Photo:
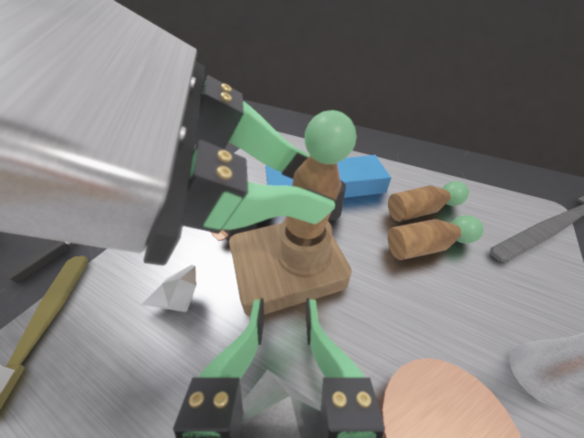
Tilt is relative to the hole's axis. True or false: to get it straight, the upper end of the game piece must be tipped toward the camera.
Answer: False

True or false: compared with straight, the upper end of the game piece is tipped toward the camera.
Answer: True

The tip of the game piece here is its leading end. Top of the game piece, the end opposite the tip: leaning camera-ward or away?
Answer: Camera-ward

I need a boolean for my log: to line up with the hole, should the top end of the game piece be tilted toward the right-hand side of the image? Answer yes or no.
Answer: no

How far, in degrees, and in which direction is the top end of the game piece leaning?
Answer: 9.5° to the right

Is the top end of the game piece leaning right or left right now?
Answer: Right
